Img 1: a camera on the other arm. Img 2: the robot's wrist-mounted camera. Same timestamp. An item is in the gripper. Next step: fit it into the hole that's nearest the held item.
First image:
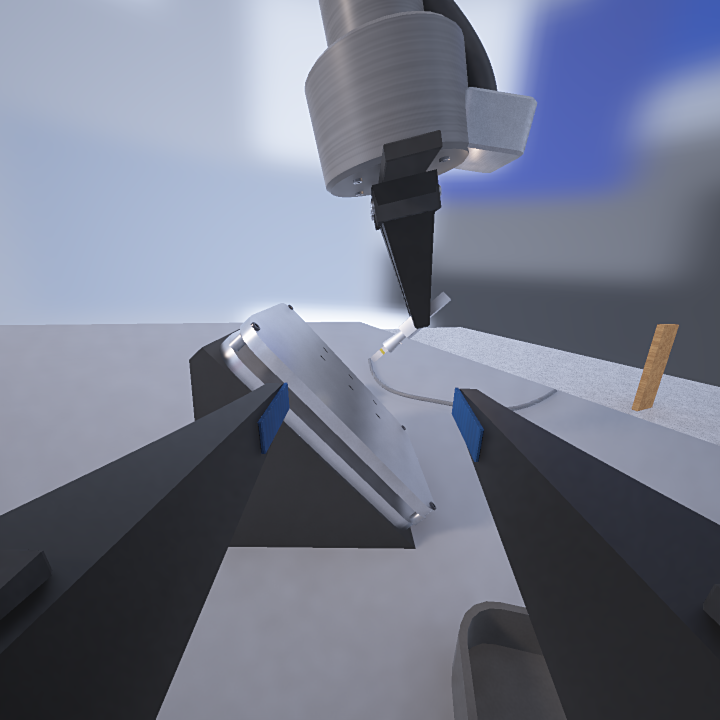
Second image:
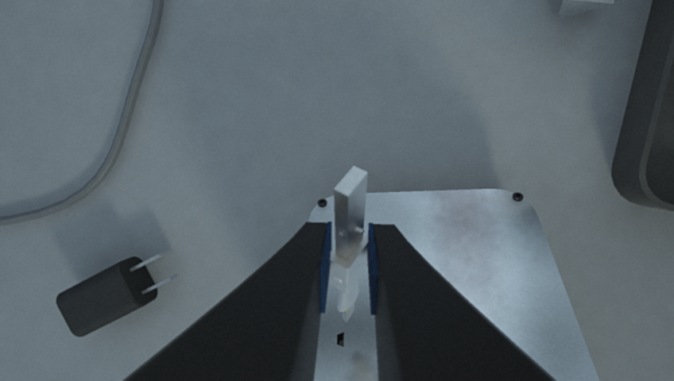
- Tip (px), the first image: (372, 360)
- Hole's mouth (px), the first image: (350, 376)
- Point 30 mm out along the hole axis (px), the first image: (383, 348)
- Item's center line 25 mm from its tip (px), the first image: (400, 335)
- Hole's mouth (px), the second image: (340, 339)
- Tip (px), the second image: (347, 315)
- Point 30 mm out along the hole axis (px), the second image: (330, 300)
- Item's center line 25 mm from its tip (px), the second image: (348, 277)
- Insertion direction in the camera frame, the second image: [0.10, 0.66, 0.74]
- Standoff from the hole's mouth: 19.5 mm
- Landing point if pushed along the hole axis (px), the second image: (352, 339)
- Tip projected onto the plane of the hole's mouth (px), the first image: (350, 378)

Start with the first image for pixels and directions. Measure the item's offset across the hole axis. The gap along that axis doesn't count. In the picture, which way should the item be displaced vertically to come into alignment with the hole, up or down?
Up

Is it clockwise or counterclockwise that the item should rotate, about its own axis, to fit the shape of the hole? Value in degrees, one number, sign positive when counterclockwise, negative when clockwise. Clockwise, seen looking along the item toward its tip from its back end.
31

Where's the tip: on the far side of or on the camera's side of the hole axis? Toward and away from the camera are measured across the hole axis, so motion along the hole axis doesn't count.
Camera's side

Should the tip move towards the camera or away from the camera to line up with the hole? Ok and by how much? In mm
4.0 mm away

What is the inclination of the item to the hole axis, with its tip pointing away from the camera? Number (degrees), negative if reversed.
6

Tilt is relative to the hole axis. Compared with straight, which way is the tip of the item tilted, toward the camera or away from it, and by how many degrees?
Away from the camera, 6°

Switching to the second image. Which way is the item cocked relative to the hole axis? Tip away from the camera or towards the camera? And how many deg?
3° away

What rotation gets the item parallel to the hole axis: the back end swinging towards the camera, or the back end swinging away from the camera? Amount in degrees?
3° away
